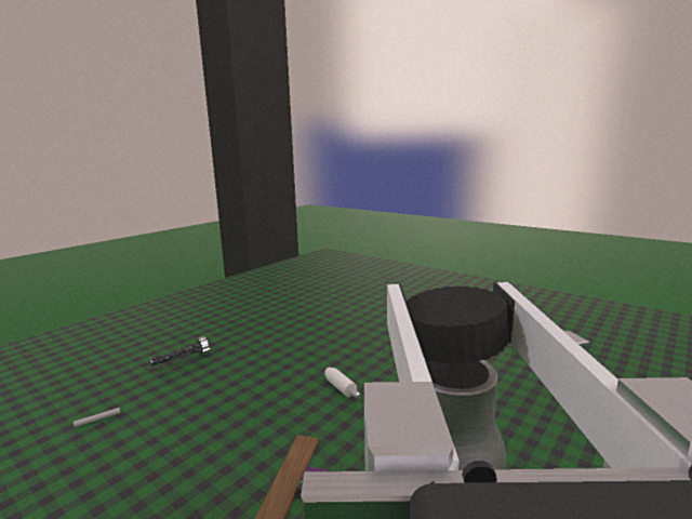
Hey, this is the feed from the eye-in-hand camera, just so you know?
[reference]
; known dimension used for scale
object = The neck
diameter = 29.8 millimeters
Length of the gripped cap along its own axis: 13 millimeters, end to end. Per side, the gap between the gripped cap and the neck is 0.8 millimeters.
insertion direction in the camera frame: [0.02, 0.96, 0.27]
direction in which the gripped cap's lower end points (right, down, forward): [0.14, 0.95, 0.27]
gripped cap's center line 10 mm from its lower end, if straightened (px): (457, 312)
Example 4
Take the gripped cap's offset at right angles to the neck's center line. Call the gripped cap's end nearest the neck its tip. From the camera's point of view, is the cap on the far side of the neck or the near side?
The far side
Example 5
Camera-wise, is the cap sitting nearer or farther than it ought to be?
farther
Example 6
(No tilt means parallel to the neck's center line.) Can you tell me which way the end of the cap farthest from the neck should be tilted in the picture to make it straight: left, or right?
Right
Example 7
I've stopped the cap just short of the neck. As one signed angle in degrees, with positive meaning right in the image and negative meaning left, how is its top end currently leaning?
-7°
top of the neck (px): (453, 369)
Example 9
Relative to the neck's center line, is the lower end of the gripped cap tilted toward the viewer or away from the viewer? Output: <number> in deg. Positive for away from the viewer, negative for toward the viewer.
2
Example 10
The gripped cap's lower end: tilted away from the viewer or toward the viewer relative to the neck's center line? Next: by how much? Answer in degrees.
away, 2°
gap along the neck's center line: 10.5 mm
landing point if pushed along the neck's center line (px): (454, 364)
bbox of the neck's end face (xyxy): [412, 350, 495, 392]
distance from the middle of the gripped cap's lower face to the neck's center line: 3.4 mm
